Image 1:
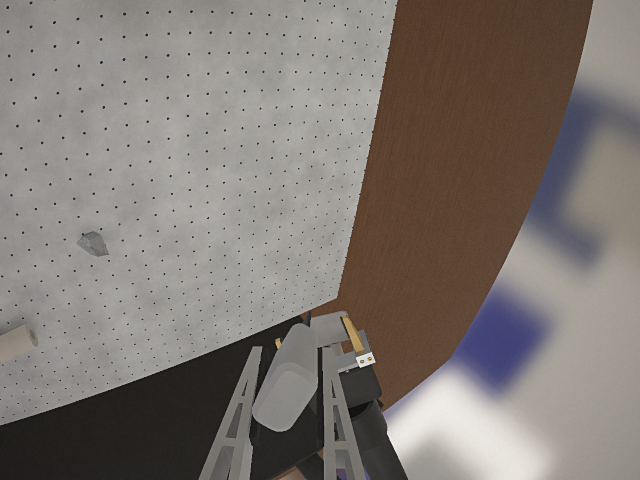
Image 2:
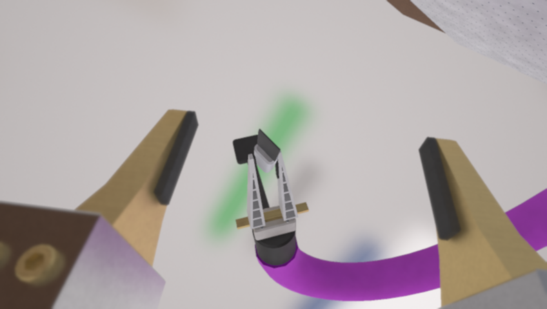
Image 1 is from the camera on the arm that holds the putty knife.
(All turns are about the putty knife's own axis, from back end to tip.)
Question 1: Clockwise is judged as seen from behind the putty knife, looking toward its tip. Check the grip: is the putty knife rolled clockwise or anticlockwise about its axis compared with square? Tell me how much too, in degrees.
31 deg clockwise
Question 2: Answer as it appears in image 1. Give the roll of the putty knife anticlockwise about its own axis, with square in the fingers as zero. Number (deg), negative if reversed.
-31
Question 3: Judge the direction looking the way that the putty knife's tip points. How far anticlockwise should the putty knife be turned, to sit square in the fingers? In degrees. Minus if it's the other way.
+31
